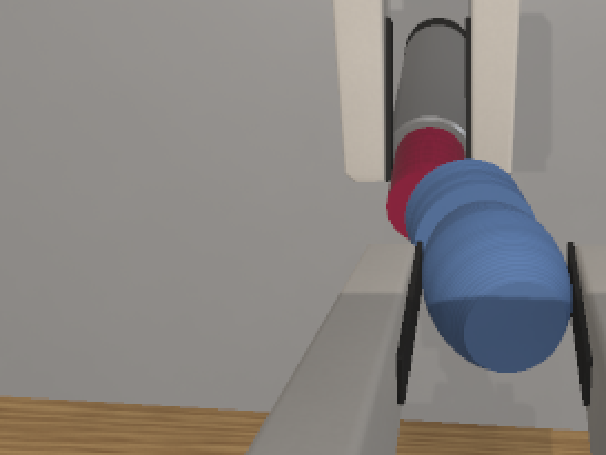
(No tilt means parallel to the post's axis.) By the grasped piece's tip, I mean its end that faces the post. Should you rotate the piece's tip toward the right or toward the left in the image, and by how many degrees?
Toward the right, 10.8°
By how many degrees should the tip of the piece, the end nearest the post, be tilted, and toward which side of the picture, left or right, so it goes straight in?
10.8° to the right
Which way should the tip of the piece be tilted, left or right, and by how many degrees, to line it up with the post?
Right, 10.8 degrees
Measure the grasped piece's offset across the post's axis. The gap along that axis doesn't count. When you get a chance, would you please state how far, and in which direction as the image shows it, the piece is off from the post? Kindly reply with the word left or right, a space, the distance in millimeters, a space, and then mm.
right 6 mm
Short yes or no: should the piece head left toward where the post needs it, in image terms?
Yes
